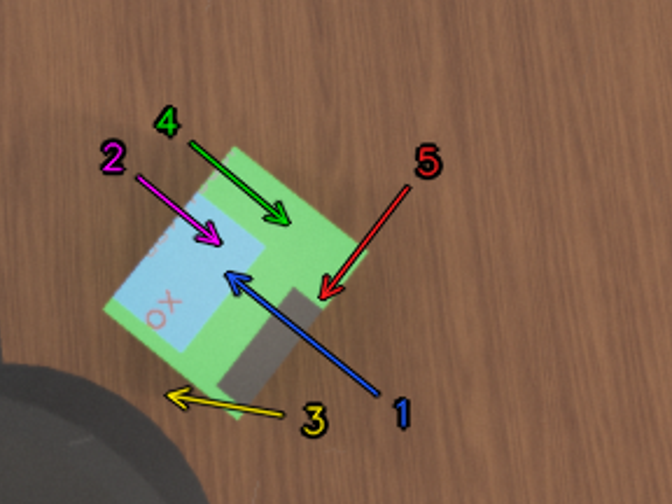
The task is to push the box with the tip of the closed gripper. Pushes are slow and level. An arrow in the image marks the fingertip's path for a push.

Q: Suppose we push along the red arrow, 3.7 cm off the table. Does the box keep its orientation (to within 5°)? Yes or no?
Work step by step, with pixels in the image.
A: The push goes from (407, 187) to (322, 297).
In the image, it goes mostly down.
The center of mass is at (235, 280).
The push's line passes right of the center of mass.
Pushing down, right of the center of mass, turns it clockwise.
Answer: No
